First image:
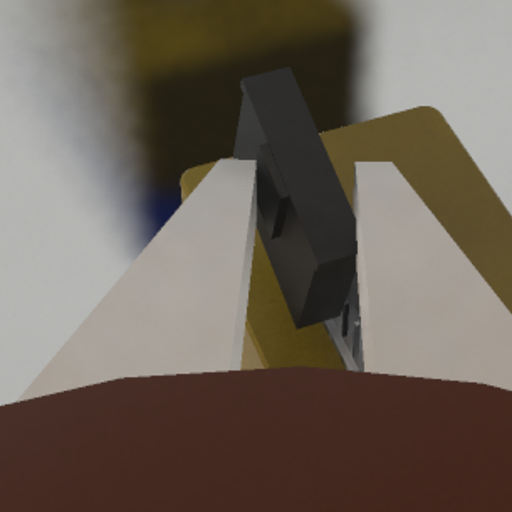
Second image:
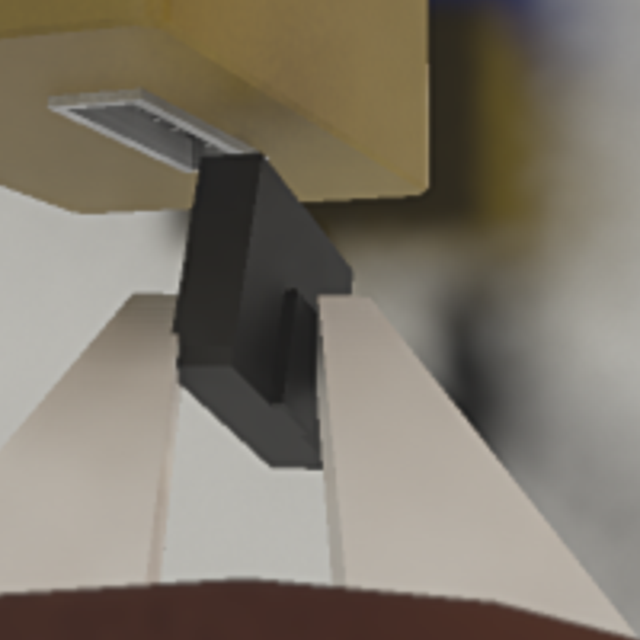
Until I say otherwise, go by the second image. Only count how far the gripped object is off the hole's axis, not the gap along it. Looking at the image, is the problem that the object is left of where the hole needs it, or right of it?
It's right of it.
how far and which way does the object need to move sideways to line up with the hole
11.9 mm left
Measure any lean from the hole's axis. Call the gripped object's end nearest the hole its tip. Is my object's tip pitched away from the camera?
Yes.
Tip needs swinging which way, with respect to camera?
Toward the camera.
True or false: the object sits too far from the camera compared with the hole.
True
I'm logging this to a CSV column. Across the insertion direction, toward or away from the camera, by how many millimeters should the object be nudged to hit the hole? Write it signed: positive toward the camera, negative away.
11.9
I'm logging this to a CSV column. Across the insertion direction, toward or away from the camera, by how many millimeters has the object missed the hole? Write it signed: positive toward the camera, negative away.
-11.9
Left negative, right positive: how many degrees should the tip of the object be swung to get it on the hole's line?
-7.1°
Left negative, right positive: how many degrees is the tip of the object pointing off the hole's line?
7.1°
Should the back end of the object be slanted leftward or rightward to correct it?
It should be slanted rightward.
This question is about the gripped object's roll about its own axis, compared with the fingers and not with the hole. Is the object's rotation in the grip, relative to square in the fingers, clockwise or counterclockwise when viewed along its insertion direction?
Counterclockwise
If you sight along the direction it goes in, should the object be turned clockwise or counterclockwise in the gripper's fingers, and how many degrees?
Clockwise, 21.8 degrees
